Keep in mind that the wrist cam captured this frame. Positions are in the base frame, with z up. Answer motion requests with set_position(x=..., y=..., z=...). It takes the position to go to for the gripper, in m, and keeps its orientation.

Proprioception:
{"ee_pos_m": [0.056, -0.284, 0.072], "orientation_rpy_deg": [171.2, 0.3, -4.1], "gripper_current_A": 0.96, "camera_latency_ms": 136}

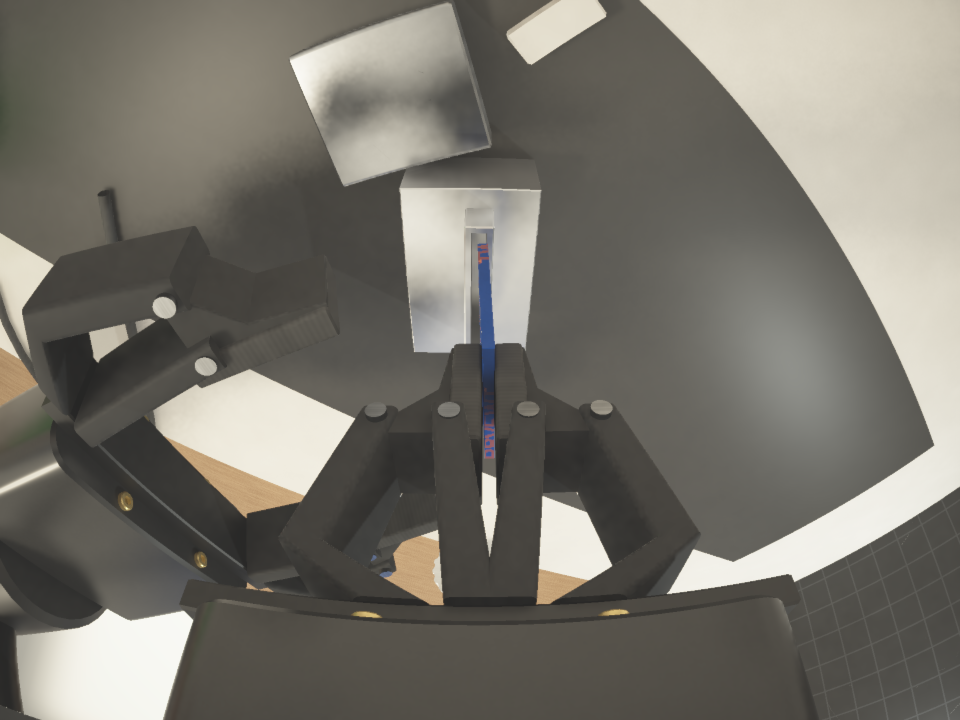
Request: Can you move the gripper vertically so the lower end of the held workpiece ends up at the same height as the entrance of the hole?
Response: set_position(x=0.056, y=-0.284, z=0.070)
